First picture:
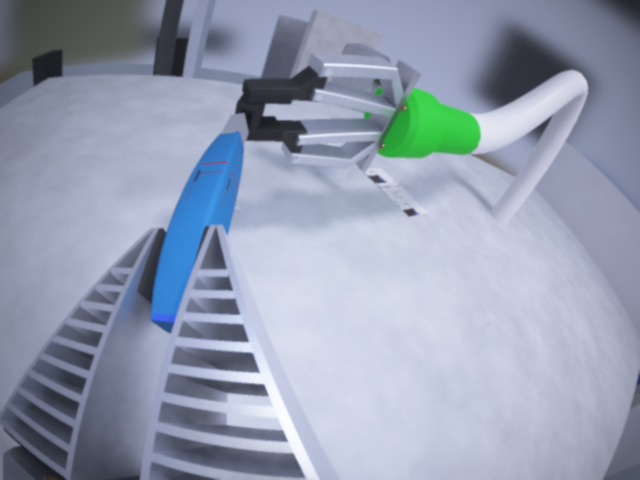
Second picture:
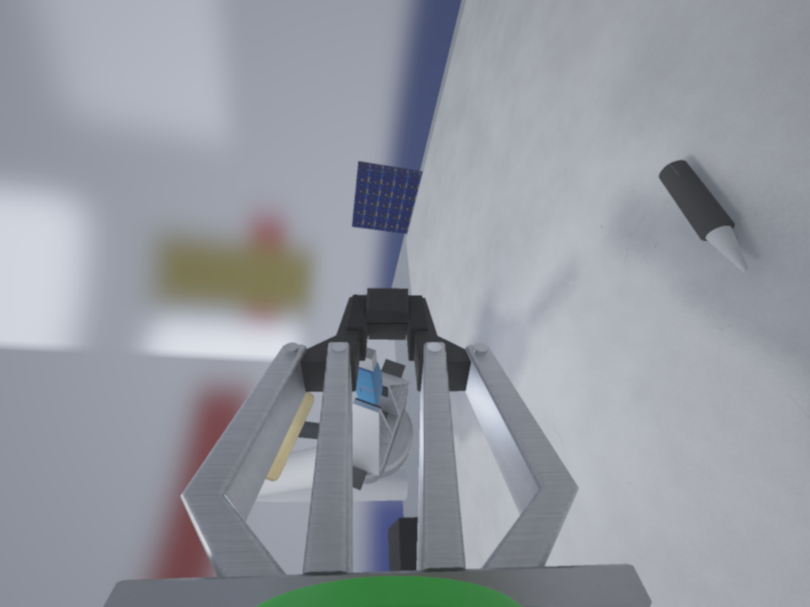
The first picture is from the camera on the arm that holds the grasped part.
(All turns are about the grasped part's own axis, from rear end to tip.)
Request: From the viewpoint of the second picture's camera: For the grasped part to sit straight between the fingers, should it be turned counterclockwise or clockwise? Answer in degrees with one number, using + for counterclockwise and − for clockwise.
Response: 0
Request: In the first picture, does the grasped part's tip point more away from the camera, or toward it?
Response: away
